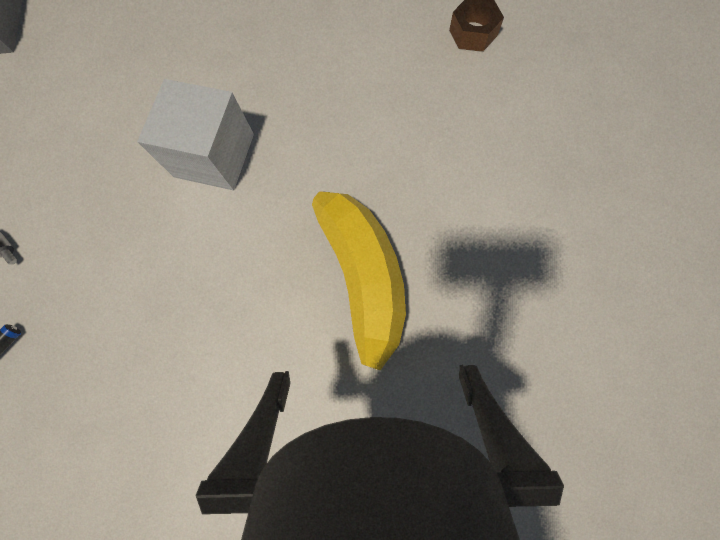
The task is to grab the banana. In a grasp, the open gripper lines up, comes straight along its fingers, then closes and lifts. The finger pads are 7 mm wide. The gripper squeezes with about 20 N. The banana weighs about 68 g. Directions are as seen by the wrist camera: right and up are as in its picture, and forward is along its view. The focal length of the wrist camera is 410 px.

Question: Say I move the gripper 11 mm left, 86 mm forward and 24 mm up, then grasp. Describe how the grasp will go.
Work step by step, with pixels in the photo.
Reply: Open fingertips: [296, 305] and [409, 300]
Their height above the table: 3 mm
Way in: clear.
The fingers overlap it by 32 mm from their tips.
Width at the pads: 33 mm
Once gripped, the pads press on it about 10° from head-on.
Weight: about 68 g
Center of mass: [363, 267]
The pads can hold that.
Answer: It's held firmly, and lifts cleanly.

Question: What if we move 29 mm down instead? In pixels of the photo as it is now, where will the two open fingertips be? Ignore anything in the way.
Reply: [289, 443] and [459, 438]

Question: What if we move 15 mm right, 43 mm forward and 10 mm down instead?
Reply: [330, 375] and [467, 370]

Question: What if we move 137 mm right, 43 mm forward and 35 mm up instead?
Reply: [556, 291] and [695, 285]

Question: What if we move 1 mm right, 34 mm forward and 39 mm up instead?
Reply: [302, 284] and [443, 278]
